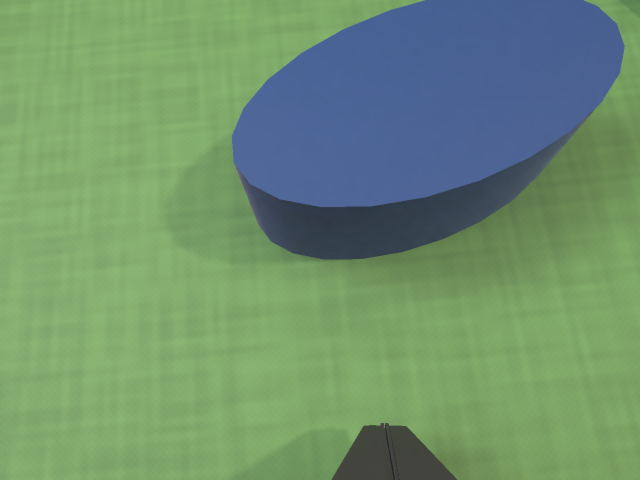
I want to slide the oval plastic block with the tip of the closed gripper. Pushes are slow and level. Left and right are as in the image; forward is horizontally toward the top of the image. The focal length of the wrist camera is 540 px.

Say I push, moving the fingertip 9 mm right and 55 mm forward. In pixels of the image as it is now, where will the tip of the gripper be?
[414, 179]

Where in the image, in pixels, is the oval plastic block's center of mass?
[418, 134]

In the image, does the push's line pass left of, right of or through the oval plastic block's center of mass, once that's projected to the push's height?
Through it

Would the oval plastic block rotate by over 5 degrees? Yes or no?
No

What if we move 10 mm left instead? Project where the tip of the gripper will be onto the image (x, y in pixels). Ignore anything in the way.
[333, 436]
